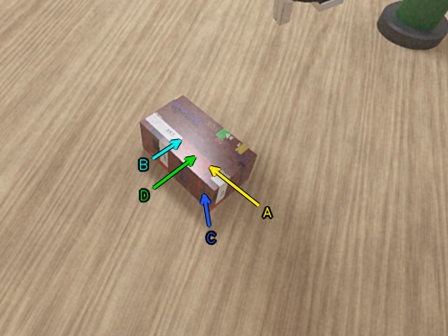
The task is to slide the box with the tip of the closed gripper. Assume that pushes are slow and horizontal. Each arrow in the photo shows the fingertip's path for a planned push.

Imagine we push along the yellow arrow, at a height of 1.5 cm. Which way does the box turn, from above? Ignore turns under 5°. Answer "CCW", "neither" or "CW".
neither

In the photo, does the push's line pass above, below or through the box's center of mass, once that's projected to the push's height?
Through it

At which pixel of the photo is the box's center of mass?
(195, 151)

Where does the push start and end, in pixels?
From (258, 205) to (211, 167)
